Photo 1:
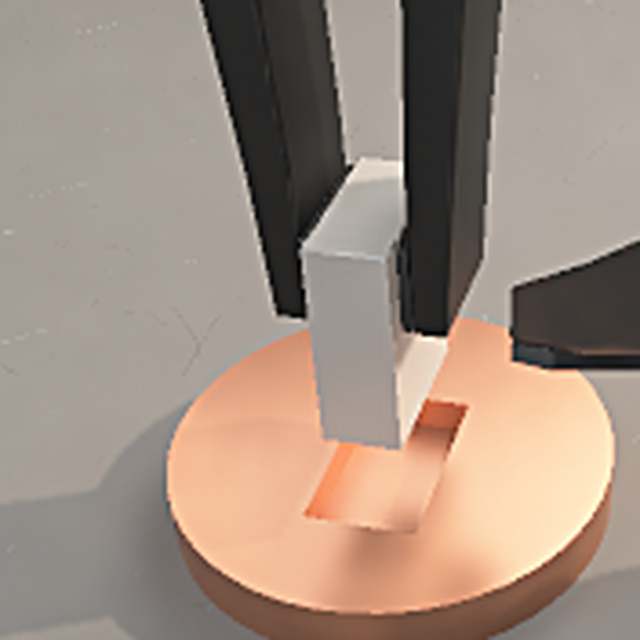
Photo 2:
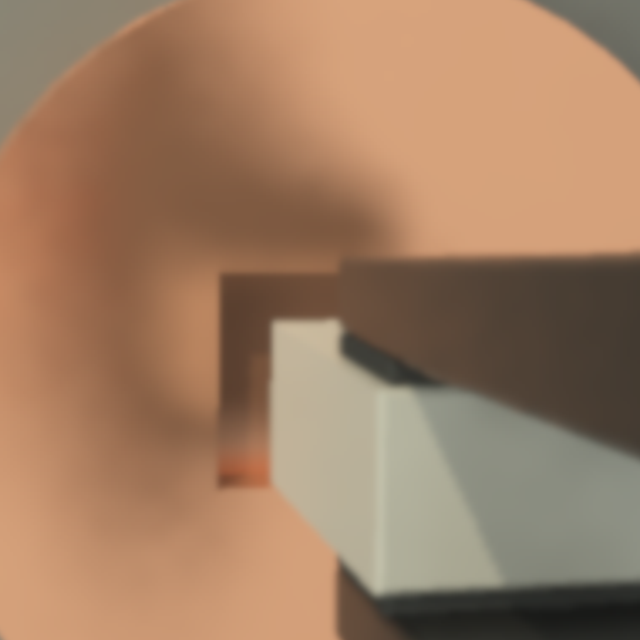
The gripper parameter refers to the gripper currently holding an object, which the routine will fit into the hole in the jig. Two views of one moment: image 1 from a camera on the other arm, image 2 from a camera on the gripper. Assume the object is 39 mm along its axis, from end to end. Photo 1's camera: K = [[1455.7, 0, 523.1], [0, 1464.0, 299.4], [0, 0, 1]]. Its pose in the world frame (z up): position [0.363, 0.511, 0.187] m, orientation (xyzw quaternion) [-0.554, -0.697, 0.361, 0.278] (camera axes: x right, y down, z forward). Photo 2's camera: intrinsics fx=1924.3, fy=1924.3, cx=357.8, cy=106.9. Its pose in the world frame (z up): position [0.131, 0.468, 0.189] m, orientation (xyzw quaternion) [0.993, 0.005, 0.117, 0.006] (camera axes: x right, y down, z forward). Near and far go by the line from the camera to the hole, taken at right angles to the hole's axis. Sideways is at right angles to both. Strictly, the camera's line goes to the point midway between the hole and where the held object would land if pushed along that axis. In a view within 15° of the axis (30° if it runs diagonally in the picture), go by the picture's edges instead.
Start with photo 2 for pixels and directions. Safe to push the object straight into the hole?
Yes. It's lined up and straight, so guide it straight in.
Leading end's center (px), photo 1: (388, 393)
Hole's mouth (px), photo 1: (389, 458)
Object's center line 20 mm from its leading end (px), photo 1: (380, 300)
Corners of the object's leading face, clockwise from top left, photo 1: (376, 342), (445, 351), (400, 451), (325, 439)
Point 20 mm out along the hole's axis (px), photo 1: (382, 371)
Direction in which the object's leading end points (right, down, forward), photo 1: [0.01, 0.81, 0.58]
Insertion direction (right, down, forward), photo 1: [0.01, 0.81, 0.58]
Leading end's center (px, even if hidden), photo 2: (429, 397)
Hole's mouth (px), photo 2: (398, 377)
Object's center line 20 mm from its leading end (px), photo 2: (497, 437)
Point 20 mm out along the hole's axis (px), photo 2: (457, 412)
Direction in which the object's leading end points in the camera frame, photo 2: [-0.23, -0.01, 0.97]
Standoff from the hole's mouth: 14 mm
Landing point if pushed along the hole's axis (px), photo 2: (388, 373)
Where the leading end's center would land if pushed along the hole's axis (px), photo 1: (393, 455)
